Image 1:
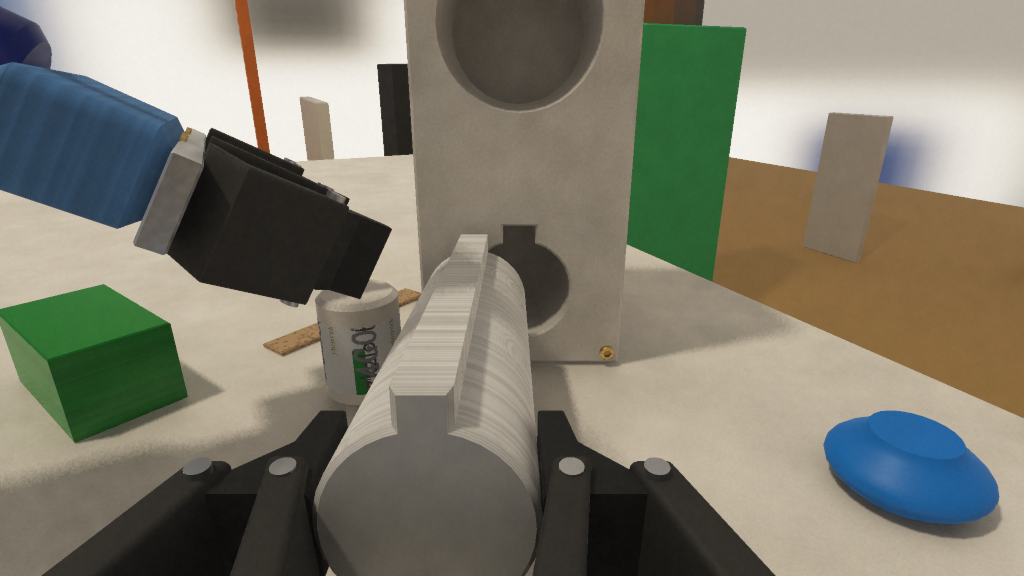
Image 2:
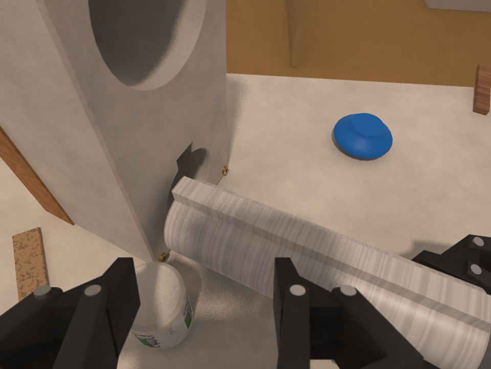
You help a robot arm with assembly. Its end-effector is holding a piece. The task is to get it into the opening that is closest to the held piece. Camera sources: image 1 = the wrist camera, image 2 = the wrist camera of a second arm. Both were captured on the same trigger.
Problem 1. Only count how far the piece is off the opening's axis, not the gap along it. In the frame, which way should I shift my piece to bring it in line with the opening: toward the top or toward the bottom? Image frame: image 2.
top
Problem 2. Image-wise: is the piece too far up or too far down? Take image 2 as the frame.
Too far down
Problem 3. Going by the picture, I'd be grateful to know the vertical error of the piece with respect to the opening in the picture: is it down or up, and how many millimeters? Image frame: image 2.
Down, 15.9 mm
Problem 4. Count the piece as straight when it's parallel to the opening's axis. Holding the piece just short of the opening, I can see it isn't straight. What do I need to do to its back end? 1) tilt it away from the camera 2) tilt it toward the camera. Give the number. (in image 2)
1
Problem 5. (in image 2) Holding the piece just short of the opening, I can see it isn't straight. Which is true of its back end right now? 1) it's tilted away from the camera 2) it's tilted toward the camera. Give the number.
2
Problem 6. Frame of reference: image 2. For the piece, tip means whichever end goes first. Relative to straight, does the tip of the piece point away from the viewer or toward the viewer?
away
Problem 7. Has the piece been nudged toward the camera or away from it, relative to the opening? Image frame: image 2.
Toward it
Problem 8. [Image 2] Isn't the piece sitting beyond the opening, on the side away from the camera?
No
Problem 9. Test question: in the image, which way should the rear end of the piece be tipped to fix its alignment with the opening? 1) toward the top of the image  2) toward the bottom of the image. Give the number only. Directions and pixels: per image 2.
2
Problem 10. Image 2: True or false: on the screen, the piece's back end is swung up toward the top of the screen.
True
